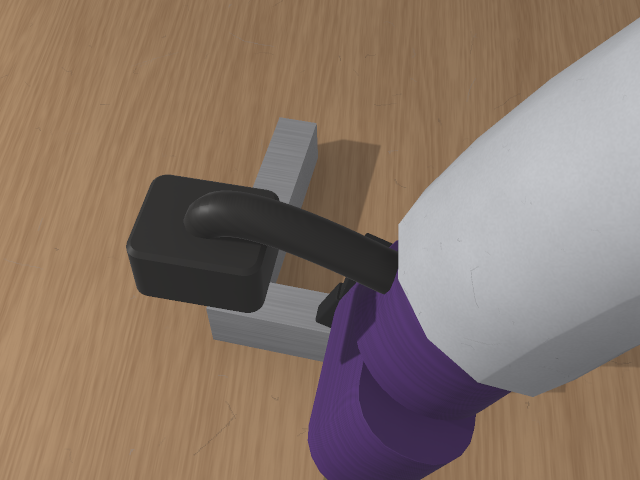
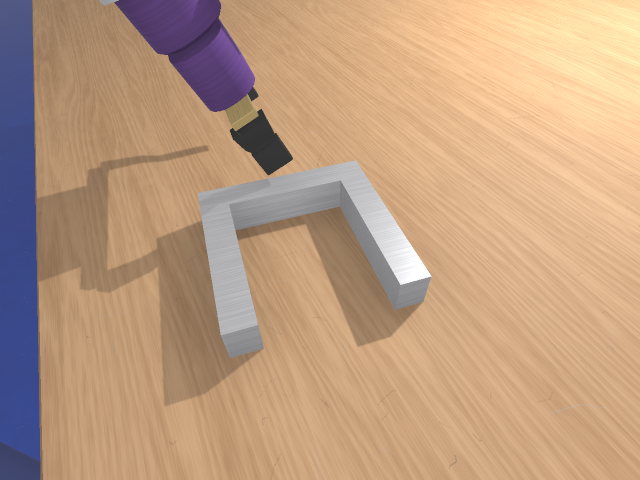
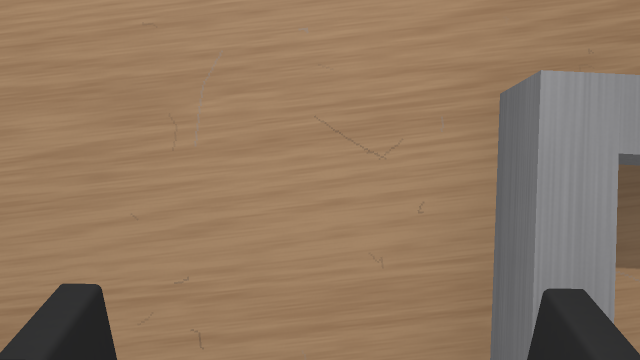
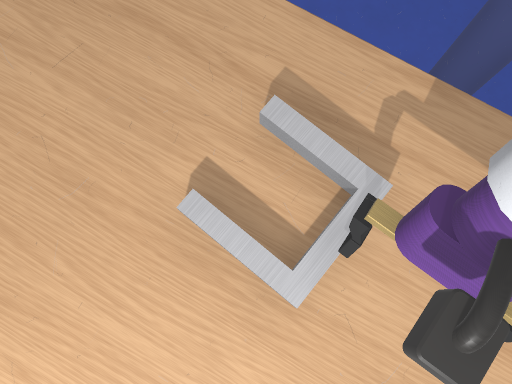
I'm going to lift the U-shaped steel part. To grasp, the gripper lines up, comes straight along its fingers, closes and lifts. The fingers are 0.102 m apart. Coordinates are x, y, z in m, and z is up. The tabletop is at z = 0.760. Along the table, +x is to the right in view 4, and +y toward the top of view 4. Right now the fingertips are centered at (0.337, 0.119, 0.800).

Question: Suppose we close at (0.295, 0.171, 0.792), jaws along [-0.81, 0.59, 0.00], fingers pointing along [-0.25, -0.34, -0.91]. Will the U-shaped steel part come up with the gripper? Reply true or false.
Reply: false
